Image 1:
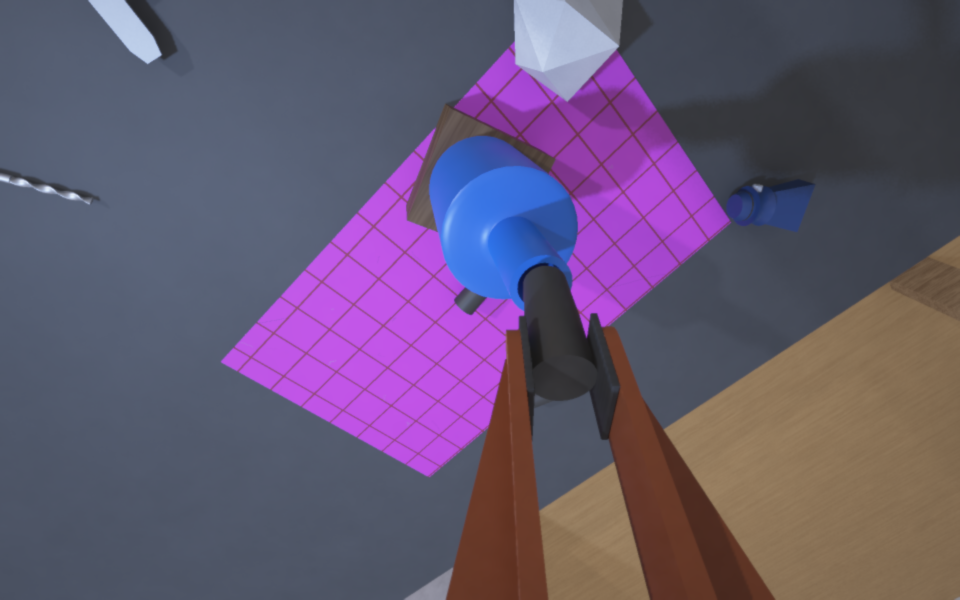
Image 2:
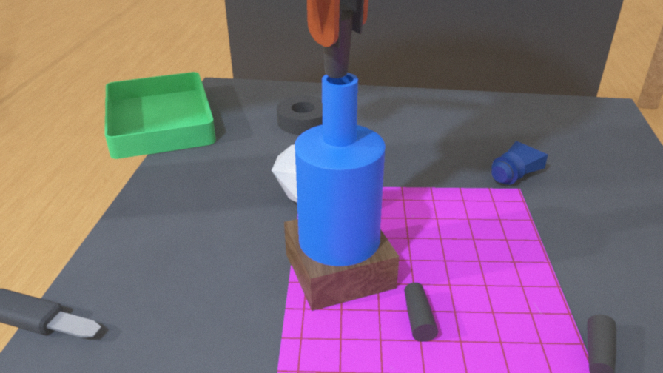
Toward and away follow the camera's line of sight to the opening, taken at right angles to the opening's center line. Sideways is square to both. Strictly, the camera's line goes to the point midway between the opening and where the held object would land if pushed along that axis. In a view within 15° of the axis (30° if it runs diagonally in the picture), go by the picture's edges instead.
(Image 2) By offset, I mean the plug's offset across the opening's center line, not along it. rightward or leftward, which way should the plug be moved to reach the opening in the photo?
rightward
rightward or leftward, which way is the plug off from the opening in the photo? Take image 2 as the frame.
leftward
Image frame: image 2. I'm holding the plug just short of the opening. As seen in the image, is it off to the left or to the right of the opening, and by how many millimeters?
To the left, 2 mm
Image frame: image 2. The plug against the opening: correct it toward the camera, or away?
toward the camera
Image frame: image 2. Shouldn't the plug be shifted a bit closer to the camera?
Yes
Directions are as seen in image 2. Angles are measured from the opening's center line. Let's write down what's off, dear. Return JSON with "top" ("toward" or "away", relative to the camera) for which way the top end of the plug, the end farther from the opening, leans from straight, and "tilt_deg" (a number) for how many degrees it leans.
{"top": "toward", "tilt_deg": 14}
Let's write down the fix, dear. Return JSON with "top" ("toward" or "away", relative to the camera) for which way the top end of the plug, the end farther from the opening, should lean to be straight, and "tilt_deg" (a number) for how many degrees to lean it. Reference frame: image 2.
{"top": "away", "tilt_deg": 14}
